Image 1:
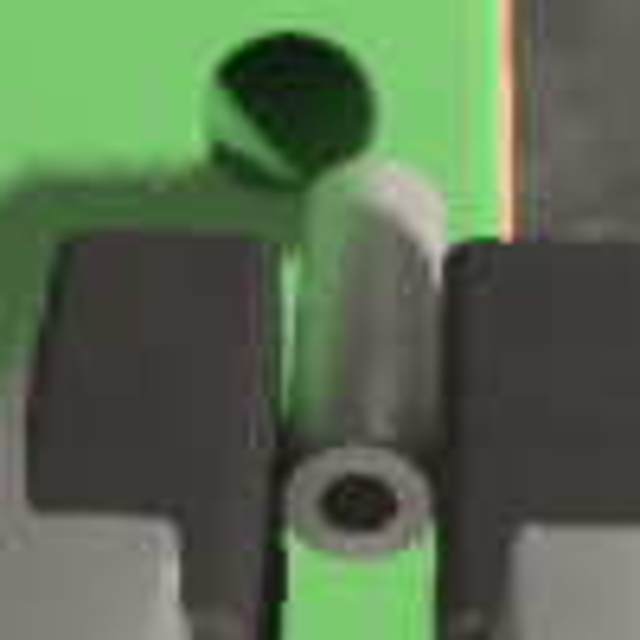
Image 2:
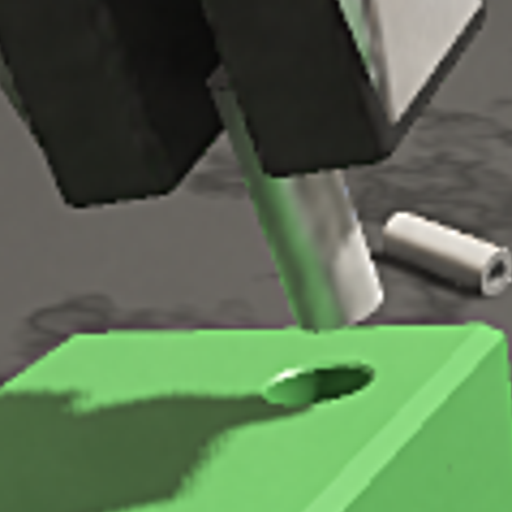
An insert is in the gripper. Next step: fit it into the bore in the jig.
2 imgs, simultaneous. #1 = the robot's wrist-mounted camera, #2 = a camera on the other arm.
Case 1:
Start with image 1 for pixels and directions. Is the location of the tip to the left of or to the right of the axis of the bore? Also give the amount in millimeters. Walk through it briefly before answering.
Tip at (373, 216), bore at (286, 116)
Gap along the axis ≈ 6.4 mm
Pushed straight in, it lands at (367, 158)
Its miss has a component of 78.2 px to the right
Scale that way ≈ 21.61 px/mm
Offset = 78.2 / 21.61 = 3.6 mm
Final answer: 3.6 mm right
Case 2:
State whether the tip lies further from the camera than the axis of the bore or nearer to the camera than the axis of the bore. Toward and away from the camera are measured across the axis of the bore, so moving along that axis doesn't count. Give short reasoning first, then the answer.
Image 1: tip at (373, 216), bore at (286, 116)
Image 2: tip at (339, 308), bore at (317, 382)
Let g be the gap along the axis, d the offset away from image 1's camera, and s the offset to the right in image 1
s ≈ 3.6 mm
In image 1 it looks 4.6 mm out along the axis: 0.39 g + 0.92 d - 0.03 s = 4.6
In image 2 it looks 4.8 mm out along the axis: 0.94 g - 0.3 d - 0.14 s = 4.8
Solving: g = 6.4 mm, d = 2.4 mm
Final answer: further
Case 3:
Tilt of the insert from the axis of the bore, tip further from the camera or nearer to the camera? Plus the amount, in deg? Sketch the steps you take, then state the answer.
Tip at (373, 216)
10 mm back along its center line: (366, 363)
If it were straight, that would be at (384, 317)
The difference has a component of 47.0 px further from the camera
At about 22.01 px/mm, that's 47.0 / 22.01 = 2.1 mm
Its tail end leans asin(2.1 / 10) = 12° that way, so its tip points nearer to the camera
Final answer: 12° nearer
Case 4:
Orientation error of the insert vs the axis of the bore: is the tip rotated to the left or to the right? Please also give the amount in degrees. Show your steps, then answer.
Tip at (373, 216)
10 mm back along its center line: (366, 363)
If it were straight, that would be at (384, 317)
The difference has a component of 21.8 px to the left
At about 24.0 px/mm, that's 21.8 / 24.0 = 0.9 mm
Its tail end leans asin(0.9 / 10) = 5° that way, so its tip points to the right
Final answer: 5° right
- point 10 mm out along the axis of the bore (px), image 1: (290, 206)
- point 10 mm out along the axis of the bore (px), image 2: (296, 250)
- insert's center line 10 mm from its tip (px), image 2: (294, 180)
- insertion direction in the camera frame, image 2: [0.20, 0.89, 0.41]
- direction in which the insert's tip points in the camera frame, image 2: [0.37, 0.77, 0.51]
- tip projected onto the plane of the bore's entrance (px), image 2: (352, 393)
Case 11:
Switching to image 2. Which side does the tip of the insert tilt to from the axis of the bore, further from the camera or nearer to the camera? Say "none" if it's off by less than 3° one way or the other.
further
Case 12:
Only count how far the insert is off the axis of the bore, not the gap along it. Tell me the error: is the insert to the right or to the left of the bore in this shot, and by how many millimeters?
To the right, 2.4 millimeters
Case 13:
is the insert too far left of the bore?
no
